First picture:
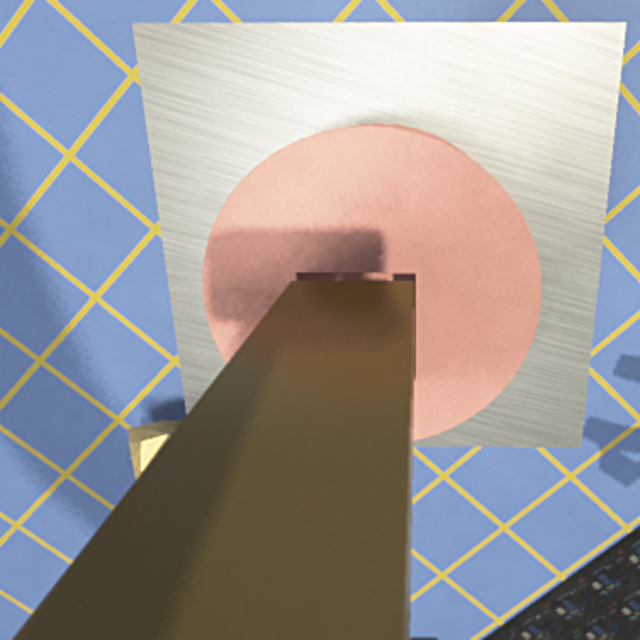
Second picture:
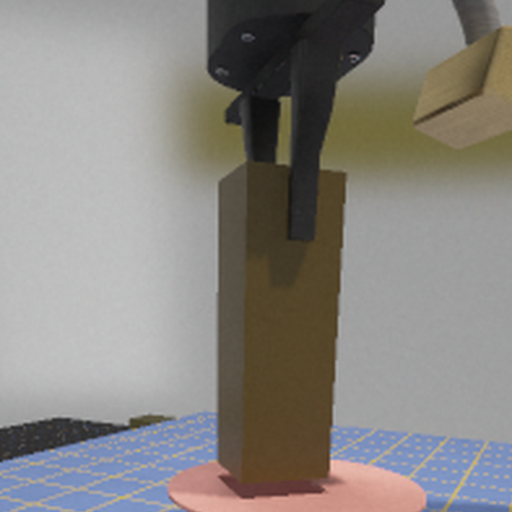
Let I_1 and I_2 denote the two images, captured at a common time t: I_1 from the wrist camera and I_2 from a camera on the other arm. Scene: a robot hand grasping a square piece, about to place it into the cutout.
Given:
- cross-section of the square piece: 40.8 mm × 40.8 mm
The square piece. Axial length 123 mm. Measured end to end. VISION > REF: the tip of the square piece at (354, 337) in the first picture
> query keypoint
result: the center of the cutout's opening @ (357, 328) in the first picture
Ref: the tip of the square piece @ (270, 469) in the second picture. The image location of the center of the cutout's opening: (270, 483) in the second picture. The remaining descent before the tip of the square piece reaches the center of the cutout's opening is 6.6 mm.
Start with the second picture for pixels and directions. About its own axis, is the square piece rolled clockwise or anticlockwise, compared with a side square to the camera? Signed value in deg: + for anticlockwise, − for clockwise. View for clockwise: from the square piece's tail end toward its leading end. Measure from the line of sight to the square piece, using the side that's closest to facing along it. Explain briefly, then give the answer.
Across its leading end, its midline runs from (228, 472) to (310, 467)
Square to the camera, that would run from (226, 468) to (314, 470)
So it's rolled about 20° anticlockwise
=> 20
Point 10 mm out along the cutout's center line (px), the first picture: (353, 341)
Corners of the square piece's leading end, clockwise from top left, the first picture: (291, 280), (414, 281), (414, 390), (299, 389)
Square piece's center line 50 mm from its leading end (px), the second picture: (273, 359)
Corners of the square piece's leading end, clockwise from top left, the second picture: (216, 461), (294, 457), (329, 478), (241, 483)
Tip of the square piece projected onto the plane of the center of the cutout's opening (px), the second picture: (270, 483)
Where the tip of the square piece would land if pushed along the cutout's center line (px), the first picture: (357, 328)

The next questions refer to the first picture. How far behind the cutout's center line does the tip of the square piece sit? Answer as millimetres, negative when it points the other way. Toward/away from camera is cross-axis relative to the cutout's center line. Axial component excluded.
0.1

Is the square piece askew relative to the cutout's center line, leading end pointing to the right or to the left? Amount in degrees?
0°
